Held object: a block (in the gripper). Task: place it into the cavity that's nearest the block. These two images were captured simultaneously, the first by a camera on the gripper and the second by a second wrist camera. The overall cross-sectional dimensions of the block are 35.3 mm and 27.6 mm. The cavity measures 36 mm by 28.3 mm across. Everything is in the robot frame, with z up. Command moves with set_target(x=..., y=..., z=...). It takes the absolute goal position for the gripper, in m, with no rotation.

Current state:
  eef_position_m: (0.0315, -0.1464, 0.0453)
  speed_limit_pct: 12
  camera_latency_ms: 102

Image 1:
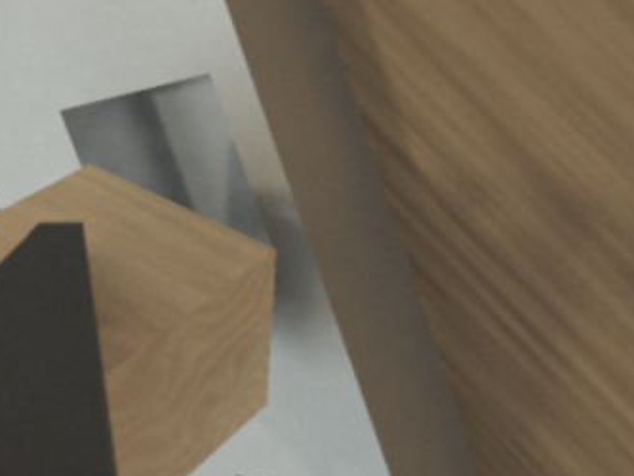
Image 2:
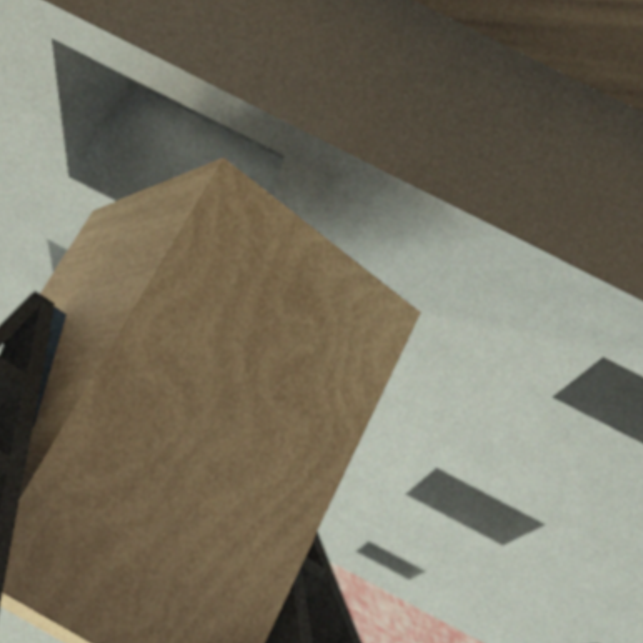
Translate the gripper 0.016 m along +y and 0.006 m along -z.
set_target(x=0.0315, y=-0.1304, z=0.0393)

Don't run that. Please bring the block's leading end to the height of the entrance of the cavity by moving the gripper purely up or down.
set_target(x=0.0315, y=-0.1464, z=0.0386)

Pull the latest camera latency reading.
102 ms
